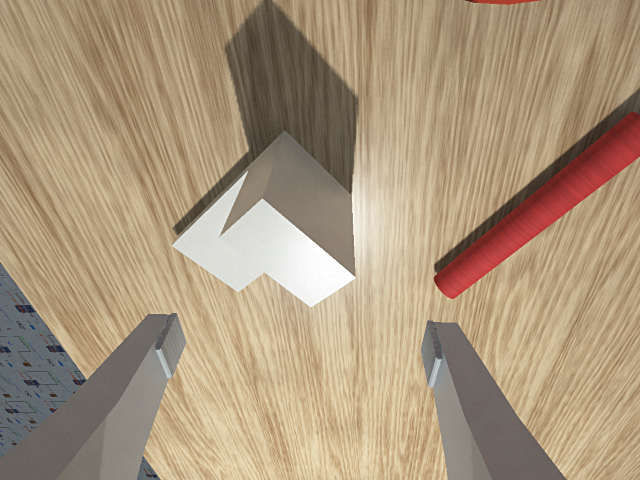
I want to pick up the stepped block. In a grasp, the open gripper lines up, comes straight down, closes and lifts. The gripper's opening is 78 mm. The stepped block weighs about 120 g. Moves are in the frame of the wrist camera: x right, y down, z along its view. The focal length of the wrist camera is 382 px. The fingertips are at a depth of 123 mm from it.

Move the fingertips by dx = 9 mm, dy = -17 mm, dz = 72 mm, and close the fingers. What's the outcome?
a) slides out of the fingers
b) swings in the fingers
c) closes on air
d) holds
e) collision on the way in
a
